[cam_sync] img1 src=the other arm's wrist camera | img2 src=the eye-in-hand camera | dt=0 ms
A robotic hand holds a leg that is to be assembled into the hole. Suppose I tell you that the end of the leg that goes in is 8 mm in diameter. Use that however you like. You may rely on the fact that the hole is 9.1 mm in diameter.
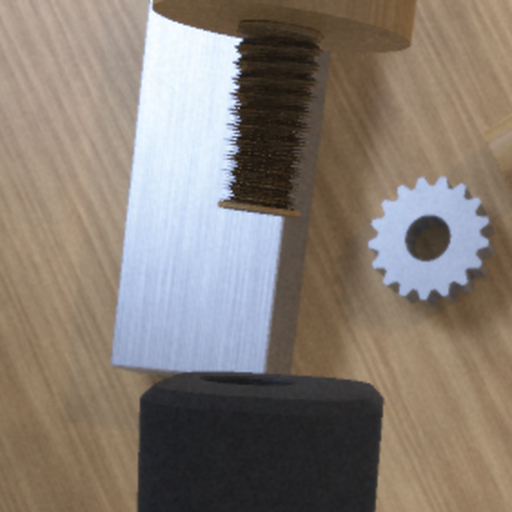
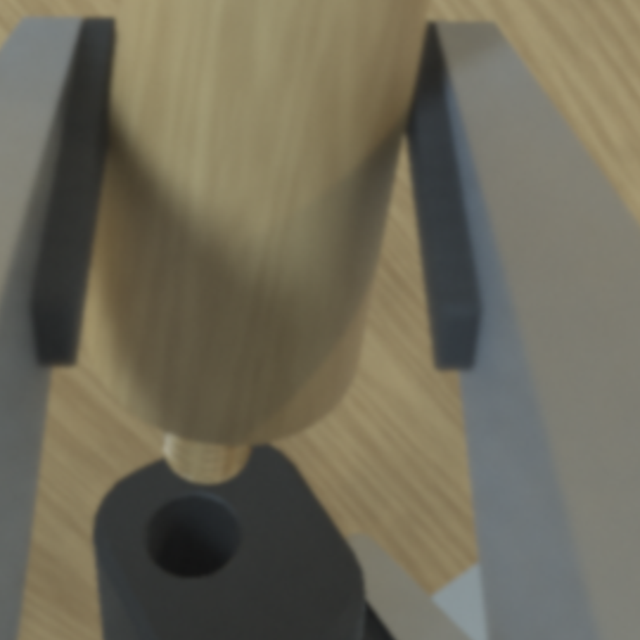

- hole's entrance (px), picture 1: (248, 380)
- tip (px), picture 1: (258, 212)
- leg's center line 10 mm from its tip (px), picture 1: (273, 96)
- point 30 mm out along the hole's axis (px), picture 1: (264, 48)
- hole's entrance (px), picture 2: (192, 534)
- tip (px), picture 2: (205, 447)
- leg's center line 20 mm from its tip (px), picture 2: (229, 293)
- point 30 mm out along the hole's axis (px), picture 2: (185, 319)
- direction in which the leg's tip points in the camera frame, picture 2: [-0.12, 0.81, 0.58]
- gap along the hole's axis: 16 mm
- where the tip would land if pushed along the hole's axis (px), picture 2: (208, 551)
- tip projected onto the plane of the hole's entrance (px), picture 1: (250, 382)
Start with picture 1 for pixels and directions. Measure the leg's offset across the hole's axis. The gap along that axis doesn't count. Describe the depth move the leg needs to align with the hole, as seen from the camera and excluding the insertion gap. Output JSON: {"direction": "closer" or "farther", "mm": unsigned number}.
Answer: {"direction": "farther", "mm": 2}
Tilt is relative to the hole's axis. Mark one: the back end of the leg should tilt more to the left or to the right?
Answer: left
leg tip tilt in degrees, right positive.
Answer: -5
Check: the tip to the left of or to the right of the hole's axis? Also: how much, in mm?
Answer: 0 mm
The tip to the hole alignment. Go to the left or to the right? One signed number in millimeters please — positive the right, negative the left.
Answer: 0
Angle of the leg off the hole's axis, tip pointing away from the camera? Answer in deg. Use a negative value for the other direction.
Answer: 4
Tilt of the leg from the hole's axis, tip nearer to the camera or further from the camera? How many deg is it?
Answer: 4° further
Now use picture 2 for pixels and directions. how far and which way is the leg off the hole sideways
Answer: 1 mm right
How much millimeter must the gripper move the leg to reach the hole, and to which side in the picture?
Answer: 1 mm to the left
